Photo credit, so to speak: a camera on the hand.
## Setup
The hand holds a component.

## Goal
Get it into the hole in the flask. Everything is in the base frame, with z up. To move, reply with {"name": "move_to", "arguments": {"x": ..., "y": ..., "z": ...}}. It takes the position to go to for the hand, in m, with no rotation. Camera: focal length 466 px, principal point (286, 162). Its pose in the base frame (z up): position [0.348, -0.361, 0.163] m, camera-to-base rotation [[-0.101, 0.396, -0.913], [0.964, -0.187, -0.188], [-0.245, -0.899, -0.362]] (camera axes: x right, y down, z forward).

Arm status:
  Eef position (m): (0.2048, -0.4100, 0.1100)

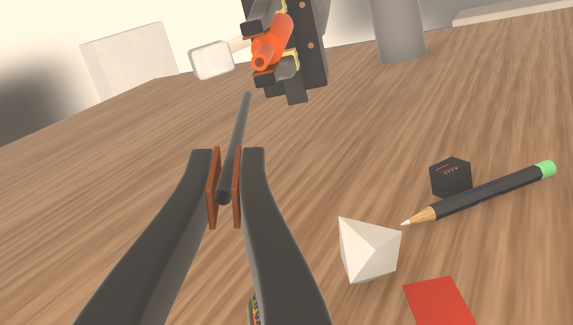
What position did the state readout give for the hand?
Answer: (0.2048, -0.4100, 0.1100)
